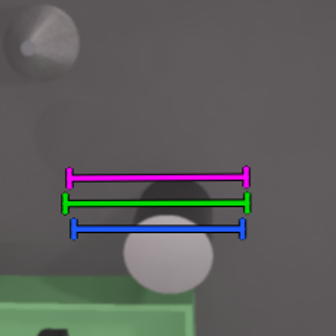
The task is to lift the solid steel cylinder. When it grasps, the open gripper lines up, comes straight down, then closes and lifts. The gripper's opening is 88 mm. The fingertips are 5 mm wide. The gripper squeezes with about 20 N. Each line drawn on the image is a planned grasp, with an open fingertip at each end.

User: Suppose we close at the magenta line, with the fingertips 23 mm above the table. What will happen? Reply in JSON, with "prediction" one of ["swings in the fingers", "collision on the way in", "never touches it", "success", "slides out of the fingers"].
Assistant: {"prediction": "never touches it"}
